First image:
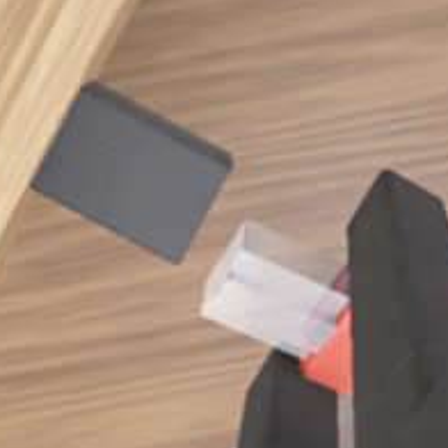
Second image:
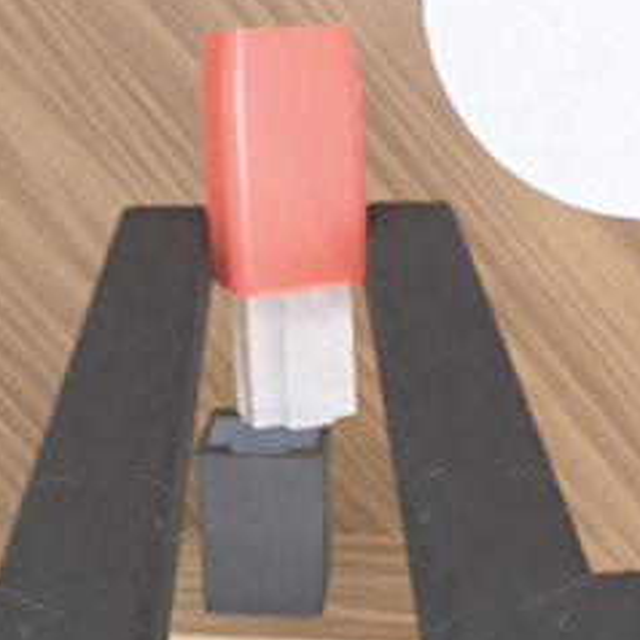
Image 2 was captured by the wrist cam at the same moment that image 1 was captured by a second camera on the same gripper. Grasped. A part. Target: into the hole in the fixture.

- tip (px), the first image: (223, 266)
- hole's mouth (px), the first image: (205, 208)
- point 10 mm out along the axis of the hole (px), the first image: (274, 244)
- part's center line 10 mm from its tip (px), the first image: (293, 298)
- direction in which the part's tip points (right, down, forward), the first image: [-0.87, -0.40, -0.29]
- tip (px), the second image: (296, 414)
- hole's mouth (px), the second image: (264, 431)
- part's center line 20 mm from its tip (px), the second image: (287, 236)
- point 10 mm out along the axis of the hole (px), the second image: (261, 351)
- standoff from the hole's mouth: 4.9 mm
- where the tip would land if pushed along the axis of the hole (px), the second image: (297, 454)
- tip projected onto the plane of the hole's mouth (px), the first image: (188, 248)
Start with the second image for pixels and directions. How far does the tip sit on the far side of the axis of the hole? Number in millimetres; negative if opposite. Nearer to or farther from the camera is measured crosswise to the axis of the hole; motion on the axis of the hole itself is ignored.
-6.6
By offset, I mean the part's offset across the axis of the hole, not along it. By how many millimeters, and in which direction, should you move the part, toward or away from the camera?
6.6 mm away from the camera
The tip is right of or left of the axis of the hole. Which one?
right
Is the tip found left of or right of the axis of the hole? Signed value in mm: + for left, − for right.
-3.7
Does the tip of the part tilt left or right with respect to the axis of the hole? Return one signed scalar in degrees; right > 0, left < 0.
1
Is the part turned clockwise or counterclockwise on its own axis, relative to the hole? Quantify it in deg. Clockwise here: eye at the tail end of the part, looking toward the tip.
24° counterclockwise
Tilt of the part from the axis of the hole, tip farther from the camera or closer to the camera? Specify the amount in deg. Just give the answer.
7° closer
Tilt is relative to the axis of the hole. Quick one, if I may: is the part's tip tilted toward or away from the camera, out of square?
Toward
